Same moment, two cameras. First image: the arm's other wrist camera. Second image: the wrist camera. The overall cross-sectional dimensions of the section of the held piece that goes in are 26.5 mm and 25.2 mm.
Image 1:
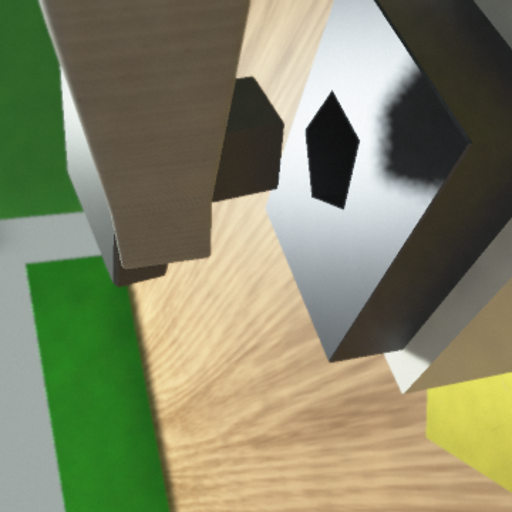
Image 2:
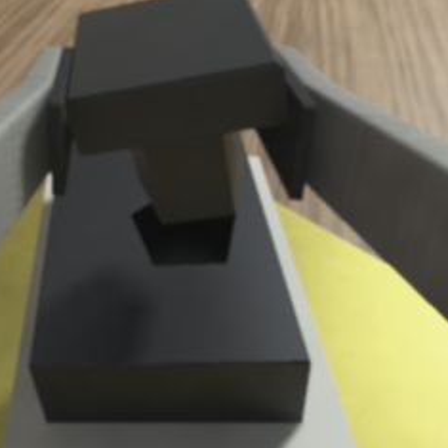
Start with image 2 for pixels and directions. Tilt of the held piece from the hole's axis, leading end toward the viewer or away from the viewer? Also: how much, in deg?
1° toward
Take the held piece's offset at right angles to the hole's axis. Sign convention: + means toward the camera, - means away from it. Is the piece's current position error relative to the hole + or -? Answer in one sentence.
The error is +.
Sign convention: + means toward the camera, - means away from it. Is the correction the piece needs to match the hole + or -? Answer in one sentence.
The correction is -.
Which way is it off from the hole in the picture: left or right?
Right
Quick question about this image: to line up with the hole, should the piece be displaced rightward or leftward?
It should be displaced leftward.
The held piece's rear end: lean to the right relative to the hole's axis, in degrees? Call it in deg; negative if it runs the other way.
-7
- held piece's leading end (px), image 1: (260, 137)
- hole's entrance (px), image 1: (329, 154)
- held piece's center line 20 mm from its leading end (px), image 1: (184, 150)
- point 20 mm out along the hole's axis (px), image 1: (257, 159)
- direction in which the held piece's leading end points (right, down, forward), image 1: [0.91, -0.26, 0.31]
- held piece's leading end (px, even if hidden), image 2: (193, 186)
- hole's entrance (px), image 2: (184, 225)
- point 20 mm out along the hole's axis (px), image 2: (182, 170)
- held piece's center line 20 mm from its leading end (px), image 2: (179, 122)
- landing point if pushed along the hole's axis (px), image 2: (195, 241)
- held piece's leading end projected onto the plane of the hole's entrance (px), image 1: (333, 132)
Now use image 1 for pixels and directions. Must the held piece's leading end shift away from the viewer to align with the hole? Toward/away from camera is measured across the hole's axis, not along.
yes
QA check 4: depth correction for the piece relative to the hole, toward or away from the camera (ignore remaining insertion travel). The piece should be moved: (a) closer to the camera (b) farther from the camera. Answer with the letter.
b
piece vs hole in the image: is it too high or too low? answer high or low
high
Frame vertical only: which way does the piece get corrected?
Toward the bottom
